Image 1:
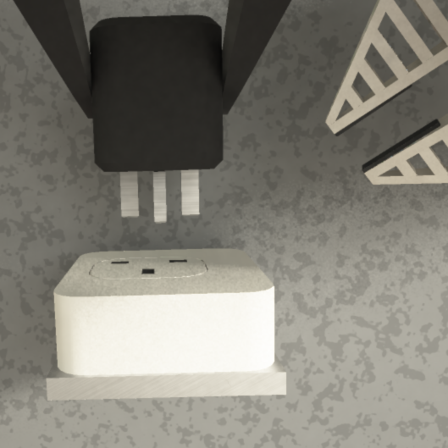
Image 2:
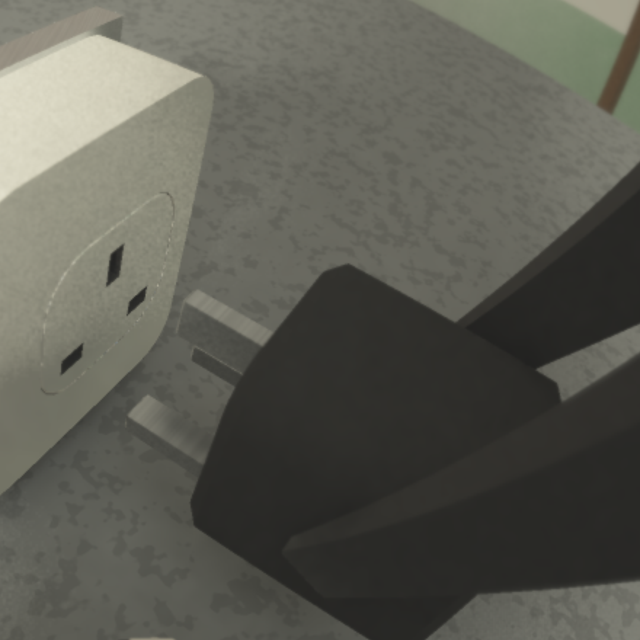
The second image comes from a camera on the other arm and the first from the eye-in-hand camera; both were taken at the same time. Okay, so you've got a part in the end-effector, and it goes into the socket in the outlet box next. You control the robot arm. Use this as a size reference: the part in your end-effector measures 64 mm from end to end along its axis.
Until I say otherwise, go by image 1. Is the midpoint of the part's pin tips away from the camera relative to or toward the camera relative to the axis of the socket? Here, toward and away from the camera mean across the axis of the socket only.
Toward
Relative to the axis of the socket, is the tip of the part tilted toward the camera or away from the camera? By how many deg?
0°
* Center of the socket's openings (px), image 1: (148, 266)
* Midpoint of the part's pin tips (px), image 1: (160, 219)
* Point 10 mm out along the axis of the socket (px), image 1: (147, 239)
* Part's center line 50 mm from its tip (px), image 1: (156, 72)
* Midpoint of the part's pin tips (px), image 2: (177, 340)
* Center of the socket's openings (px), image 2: (110, 294)
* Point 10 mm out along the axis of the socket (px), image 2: (153, 319)
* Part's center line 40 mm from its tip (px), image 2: (372, 458)
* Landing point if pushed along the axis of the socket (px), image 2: (97, 293)
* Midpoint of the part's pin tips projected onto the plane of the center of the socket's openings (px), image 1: (161, 268)
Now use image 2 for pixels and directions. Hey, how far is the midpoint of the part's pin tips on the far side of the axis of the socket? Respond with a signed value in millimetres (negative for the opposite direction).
-5.8
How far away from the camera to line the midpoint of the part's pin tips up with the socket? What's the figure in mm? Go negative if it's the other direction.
+5.8
